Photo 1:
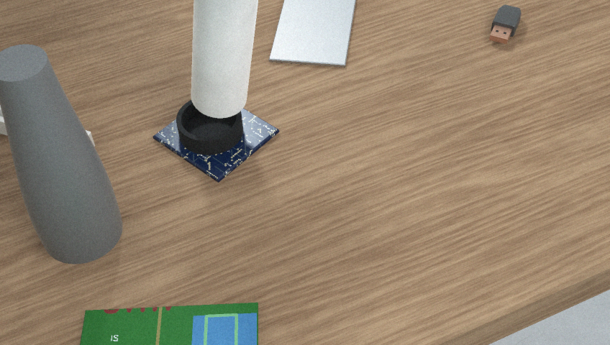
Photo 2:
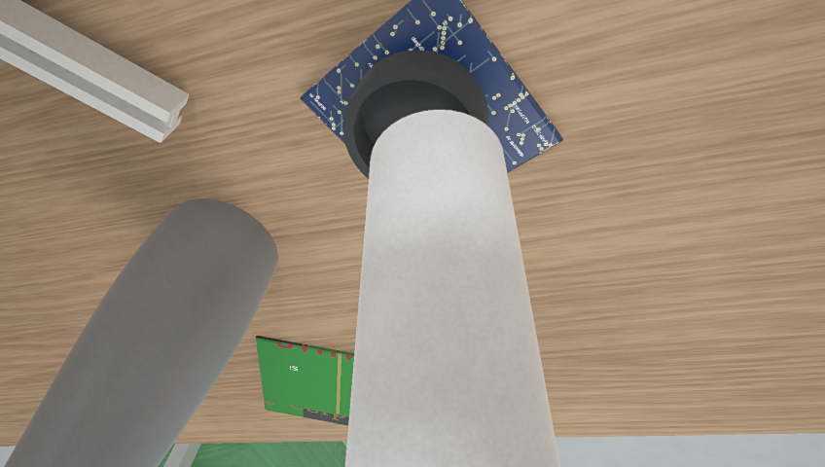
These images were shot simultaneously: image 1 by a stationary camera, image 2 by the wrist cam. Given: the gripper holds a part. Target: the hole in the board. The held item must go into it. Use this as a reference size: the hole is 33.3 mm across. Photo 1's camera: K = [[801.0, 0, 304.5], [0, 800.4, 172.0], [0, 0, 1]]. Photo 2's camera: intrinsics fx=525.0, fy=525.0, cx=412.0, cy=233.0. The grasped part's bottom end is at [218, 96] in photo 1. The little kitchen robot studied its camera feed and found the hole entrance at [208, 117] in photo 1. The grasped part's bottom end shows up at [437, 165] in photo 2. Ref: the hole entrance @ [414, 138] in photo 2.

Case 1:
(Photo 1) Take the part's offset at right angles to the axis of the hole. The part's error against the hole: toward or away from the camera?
Away
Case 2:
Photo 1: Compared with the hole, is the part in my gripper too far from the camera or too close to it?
It's too far from the camera.
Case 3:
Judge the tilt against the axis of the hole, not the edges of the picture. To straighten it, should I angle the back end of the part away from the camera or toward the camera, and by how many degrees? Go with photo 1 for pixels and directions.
Away from the camera, 8 degrees
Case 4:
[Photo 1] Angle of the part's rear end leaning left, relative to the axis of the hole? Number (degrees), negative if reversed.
-8
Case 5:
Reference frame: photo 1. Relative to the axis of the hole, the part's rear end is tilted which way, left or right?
Right
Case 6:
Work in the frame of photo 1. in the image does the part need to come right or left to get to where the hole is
left
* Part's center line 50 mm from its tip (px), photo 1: [223, 36]
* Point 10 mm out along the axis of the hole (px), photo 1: [206, 105]
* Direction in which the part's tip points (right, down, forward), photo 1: [-0.13, 0.57, 0.81]
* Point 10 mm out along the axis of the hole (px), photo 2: [408, 158]
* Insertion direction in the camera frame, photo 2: [0.14, -0.64, 0.76]
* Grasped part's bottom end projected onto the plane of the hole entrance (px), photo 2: [442, 136]
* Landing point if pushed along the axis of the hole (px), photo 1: [221, 114]
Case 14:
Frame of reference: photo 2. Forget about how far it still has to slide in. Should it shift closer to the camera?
No
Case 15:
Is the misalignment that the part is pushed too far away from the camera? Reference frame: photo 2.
No
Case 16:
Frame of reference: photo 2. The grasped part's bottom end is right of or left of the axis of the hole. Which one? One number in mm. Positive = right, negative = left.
+7.3
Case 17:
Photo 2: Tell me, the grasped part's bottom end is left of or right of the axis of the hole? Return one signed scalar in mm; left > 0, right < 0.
-7.3
